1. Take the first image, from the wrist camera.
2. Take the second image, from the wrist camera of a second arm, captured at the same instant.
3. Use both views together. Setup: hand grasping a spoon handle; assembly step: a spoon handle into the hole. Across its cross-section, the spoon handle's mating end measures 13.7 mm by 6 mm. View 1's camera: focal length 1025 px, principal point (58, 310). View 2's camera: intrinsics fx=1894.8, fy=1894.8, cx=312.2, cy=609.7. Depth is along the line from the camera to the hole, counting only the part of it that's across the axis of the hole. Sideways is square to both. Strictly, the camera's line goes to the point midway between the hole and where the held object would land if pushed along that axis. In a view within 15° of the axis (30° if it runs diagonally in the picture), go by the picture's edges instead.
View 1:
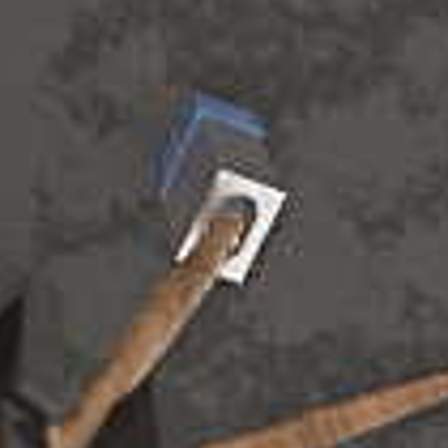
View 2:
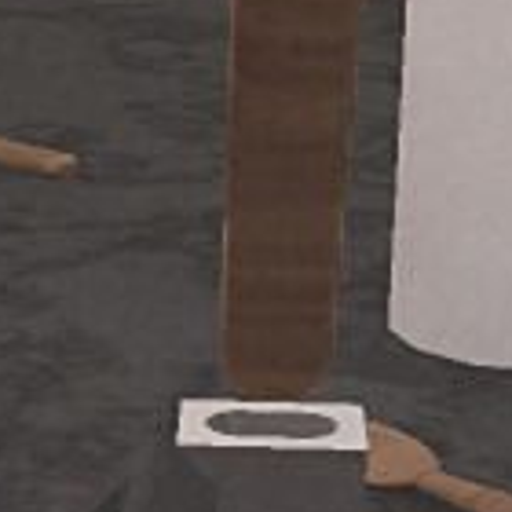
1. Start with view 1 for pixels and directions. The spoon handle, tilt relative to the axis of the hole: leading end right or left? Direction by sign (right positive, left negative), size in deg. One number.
+16
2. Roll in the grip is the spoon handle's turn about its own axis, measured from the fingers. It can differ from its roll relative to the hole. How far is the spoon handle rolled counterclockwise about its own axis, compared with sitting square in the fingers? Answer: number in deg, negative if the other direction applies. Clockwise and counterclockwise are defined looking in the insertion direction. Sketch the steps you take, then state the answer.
Across its leading end, its midline runs from (218, 231) to (233, 238)
Square in the fingers, that would run from (221, 228) to (231, 241)
So it's rolled about 28° counterclockwise
Final answer: +28
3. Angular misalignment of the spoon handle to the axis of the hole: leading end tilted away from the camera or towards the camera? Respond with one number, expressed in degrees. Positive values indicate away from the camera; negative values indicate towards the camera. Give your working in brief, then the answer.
Leading end at (226, 234)
50 mm back along its center line: (164, 314)
If it were straight, that would be at (262, 352)
The difference has a component of 54.5 px towards the camera
At about 4.96 px/mm, that's 54.5 / 4.96 = 11.0 mm
Its rear end leans asin(11.0 / 50) = 13° that way, so its leading end points away from the camera
Final answer: +13
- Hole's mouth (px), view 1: (230, 227)
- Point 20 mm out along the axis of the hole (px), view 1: (243, 267)
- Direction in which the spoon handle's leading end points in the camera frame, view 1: [0.36, -0.34, 0.87]
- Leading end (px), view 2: (273, 390)
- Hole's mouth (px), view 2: (272, 424)
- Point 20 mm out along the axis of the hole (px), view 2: (277, 268)
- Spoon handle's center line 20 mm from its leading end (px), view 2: (281, 258)
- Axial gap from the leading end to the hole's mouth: 5.1 mm
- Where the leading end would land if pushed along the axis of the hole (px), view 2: (272, 429)
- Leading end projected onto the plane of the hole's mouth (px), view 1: (223, 225)
